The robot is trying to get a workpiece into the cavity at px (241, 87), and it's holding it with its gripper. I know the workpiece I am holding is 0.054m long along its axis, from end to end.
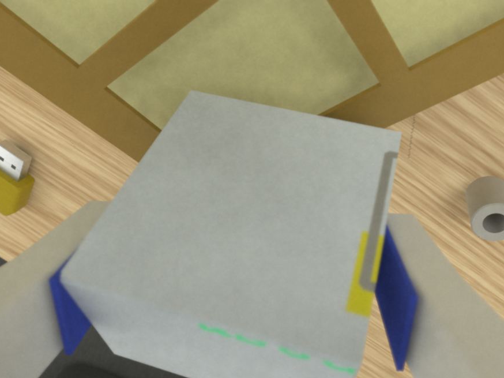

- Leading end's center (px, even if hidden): [290, 160]
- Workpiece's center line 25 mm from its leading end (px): [260, 235]
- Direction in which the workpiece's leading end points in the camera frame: [0.28, -0.74, 0.61]
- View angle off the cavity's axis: 38°
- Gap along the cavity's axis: 8.7 mm
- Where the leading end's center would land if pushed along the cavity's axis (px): [289, 136]
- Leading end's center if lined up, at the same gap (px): [239, 111]
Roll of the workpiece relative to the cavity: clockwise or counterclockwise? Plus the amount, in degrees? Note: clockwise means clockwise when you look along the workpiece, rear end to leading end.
36° clockwise
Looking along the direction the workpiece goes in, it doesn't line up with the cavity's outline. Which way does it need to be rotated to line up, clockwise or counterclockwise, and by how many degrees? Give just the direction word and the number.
counterclockwise 36
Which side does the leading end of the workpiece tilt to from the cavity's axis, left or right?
Right
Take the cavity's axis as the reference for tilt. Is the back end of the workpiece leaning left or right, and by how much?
Left, 16°
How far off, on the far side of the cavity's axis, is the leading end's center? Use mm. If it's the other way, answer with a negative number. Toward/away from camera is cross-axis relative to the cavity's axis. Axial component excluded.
15.4
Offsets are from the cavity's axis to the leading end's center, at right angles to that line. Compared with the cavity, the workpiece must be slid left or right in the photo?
Left
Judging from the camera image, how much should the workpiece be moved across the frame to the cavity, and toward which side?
12.8 mm toward the left
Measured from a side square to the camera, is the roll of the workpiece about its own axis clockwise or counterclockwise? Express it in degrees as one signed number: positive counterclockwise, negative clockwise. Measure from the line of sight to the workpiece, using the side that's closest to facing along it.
13
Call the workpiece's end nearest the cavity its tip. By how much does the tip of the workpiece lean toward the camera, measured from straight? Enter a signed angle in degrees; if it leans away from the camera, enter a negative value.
-2°
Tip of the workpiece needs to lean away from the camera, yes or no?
No
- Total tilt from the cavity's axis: 16°
